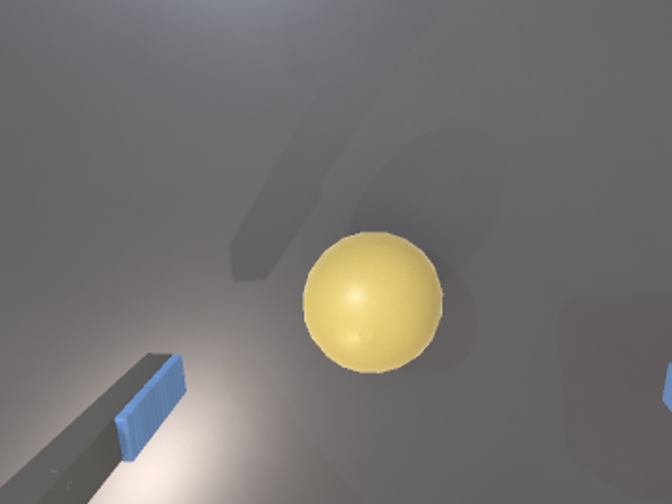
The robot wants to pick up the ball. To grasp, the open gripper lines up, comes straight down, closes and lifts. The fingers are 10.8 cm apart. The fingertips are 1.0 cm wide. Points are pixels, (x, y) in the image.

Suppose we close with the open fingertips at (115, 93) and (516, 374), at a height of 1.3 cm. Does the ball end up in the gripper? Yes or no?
Yes
